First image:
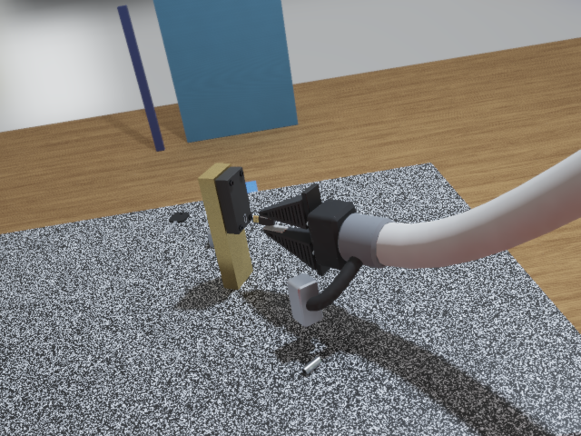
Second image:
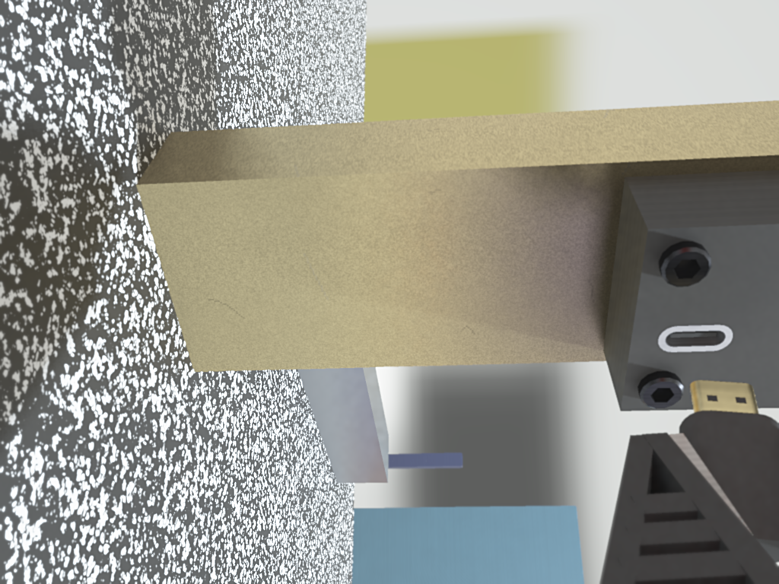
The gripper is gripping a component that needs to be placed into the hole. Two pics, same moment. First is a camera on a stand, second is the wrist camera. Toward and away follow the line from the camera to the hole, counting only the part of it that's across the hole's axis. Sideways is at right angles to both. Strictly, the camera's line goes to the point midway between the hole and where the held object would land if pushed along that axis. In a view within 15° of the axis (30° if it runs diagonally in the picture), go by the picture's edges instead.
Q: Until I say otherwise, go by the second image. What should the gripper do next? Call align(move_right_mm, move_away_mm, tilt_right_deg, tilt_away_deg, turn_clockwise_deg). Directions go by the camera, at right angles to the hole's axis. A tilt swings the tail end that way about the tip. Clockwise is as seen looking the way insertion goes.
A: align(-0.6, -0.2, 10, -3, 0)
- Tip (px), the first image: (253, 218)
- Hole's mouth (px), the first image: (245, 218)
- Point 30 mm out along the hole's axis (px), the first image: (269, 220)
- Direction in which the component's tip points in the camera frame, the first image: [-0.97, -0.12, 0.23]
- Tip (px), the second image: (720, 386)
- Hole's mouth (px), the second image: (695, 338)
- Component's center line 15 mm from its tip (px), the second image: (738, 478)
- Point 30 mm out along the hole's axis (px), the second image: (766, 500)
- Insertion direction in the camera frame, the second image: [0.04, -0.59, 0.80]
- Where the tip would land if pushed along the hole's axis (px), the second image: (699, 338)
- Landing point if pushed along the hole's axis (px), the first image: (245, 218)

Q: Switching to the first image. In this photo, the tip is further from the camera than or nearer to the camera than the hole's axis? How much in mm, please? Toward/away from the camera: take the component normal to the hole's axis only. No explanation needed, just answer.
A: 0 mm
